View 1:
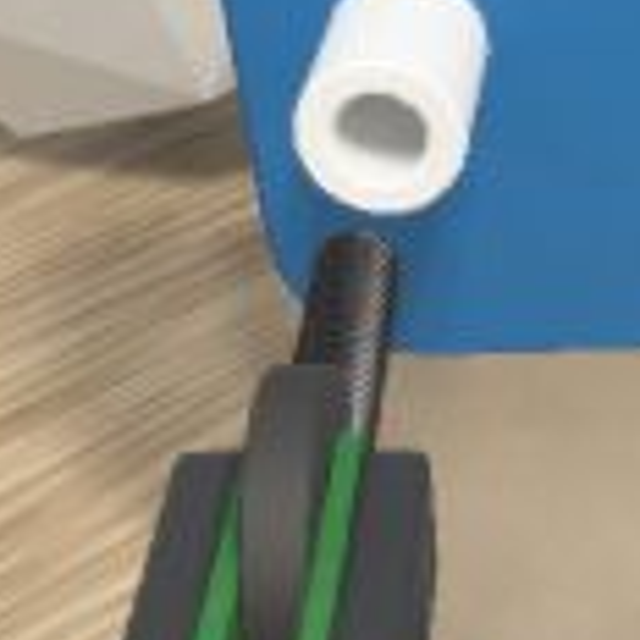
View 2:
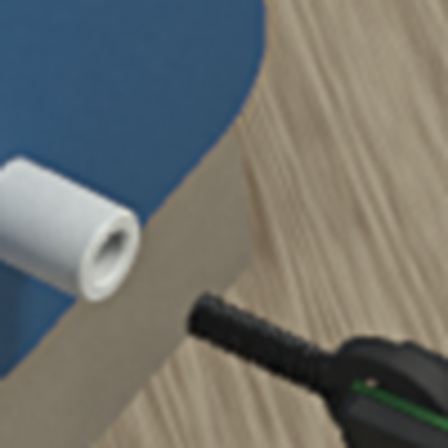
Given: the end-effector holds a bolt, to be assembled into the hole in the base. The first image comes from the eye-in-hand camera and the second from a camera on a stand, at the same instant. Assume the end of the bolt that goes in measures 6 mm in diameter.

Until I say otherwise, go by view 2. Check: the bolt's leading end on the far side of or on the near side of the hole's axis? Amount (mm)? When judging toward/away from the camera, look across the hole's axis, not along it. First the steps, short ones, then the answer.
View 2: tip at (197, 313), hole at (110, 258)
View 1: tip at (358, 264), hole at (379, 140)
Let g be the gap along the axis, d the offset away from view 2's camera, and s the offset downward in view 2
s ≈ 1.4 mm
In view 2 it looks 12.5 mm out along the axis: 0.9 g + 0.44 d = 12.5
In view 1 it looks 1.1 mm across the axis (right is positive): 0.8 d - 0.6 s = 1.1
Solving: g = 12.7 mm, d = 2.4 mm
Answer: far side, 2.4 mm
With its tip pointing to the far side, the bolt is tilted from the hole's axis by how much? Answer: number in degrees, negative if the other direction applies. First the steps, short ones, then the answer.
If it were straight, the bolt would be seen about 65° from end-on
It's seen about 68° from end-on
Its back end leans 68 - 65 = 3° to the far side, so its tip points to the near side
Answer: -3
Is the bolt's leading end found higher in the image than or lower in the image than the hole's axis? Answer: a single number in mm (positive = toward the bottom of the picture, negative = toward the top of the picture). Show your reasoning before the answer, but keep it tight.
Tip at (197, 313), hole at (110, 258)
Gap along the axis ≈ 12.8 mm
Pushed straight in, it lands at (113, 271)
Its miss has a component of 10.9 px toward the bottom of the picture
Scale that way ≈ 8.06 px/mm
Offset = 10.9 / 8.06 = 1.4 mm
Answer: 1.4
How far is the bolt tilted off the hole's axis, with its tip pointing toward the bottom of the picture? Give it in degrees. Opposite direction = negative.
1
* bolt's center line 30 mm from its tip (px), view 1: (302, 563)
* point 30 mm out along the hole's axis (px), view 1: (308, 375)
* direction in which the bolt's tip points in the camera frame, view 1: [-0.02, -0.59, 0.81]
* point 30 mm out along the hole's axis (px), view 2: (309, 356)
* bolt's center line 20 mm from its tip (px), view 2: (334, 379)
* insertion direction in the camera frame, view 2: [-0.84, -0.42, 0.34]
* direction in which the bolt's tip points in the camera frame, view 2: [-0.86, -0.41, 0.29]
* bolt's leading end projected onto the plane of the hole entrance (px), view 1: (384, 173)
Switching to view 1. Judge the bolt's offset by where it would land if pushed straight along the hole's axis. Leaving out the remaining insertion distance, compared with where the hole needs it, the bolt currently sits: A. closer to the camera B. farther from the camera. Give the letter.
B
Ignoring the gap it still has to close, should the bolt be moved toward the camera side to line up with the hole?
Yes
